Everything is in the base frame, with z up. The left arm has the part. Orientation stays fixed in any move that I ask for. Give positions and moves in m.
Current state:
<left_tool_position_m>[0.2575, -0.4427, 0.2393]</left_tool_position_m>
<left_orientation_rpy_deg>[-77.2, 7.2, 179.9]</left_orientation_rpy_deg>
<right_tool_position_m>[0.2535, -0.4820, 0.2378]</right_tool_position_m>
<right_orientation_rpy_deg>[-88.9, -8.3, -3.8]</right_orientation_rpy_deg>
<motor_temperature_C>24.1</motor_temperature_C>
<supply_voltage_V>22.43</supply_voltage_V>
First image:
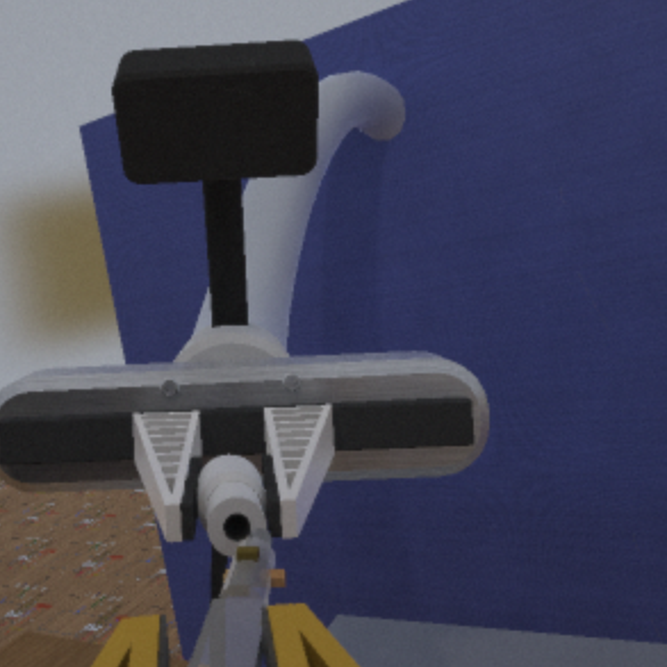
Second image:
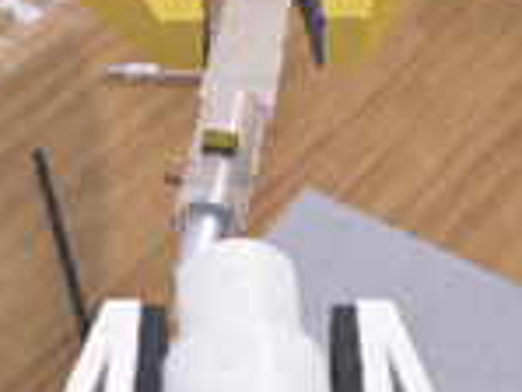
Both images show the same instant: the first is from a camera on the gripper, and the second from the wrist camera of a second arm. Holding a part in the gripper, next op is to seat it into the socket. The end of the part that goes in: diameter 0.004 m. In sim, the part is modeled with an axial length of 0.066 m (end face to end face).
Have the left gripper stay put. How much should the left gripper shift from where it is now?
[0.0000, 0.0000, 0.0000]
